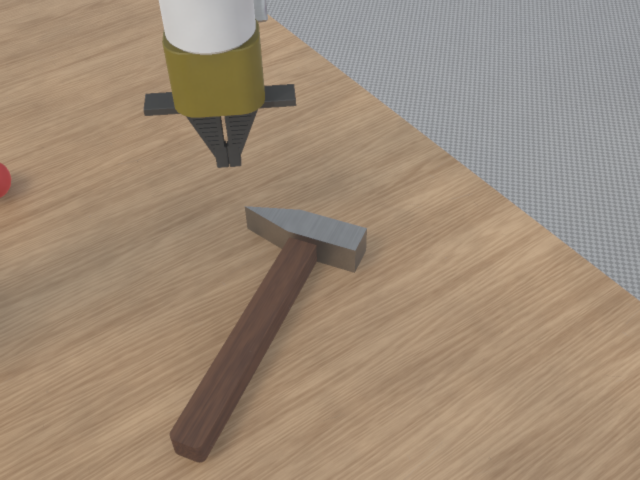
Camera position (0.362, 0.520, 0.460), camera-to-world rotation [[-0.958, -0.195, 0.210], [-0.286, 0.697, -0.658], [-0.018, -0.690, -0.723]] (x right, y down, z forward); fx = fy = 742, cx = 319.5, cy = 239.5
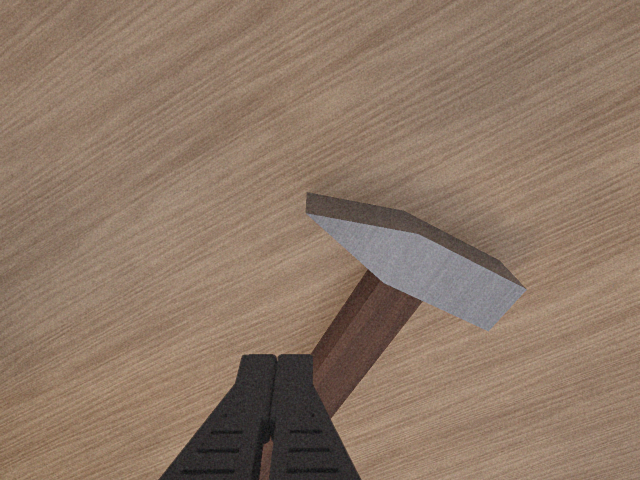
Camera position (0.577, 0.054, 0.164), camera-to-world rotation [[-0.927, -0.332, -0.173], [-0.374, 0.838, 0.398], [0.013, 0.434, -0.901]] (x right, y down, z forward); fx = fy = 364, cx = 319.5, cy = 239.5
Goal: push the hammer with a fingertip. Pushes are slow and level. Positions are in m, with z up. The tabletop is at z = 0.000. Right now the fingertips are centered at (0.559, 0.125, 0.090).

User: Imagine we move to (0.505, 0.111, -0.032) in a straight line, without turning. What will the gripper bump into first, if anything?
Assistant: The hammer
